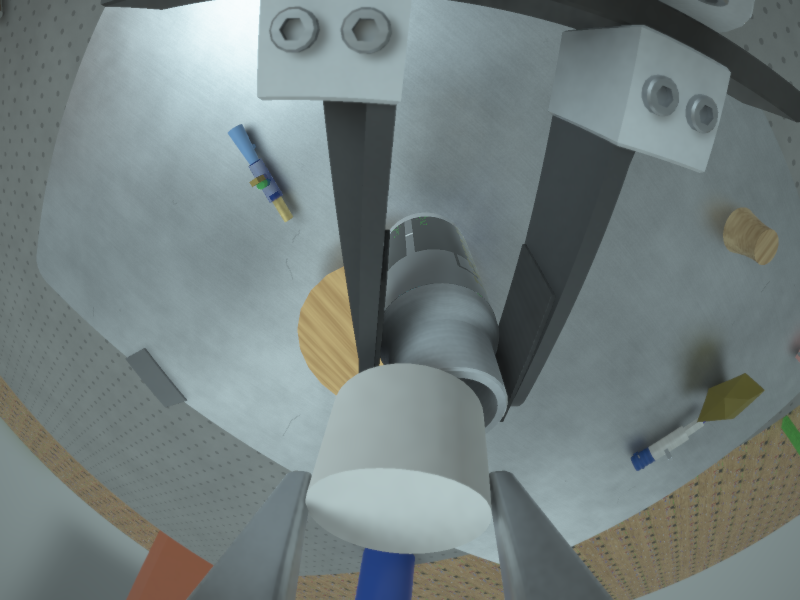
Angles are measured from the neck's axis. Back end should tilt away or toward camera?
away
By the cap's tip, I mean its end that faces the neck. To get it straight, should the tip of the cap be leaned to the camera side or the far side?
Lean it 3° to the camera side.
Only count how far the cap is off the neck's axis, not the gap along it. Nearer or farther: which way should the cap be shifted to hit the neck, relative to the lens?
Farther
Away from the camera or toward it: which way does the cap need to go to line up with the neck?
away
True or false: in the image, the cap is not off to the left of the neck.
False
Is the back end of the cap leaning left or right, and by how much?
Left, 6°
